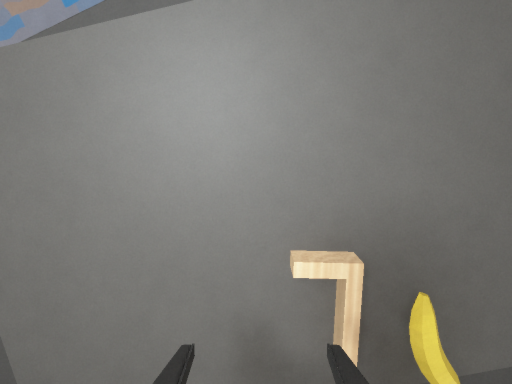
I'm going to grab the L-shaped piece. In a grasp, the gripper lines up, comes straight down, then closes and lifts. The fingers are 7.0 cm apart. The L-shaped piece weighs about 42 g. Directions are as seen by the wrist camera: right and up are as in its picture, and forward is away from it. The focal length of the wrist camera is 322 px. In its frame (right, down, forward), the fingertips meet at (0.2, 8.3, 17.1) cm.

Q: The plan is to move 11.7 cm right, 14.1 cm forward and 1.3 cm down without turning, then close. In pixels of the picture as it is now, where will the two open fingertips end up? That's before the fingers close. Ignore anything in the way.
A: (342, 291) and (415, 291)

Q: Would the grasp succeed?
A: No

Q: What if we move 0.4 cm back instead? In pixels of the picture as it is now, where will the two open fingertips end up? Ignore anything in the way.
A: (193, 352) and (328, 353)

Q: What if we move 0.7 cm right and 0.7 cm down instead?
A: (207, 362) and (339, 362)
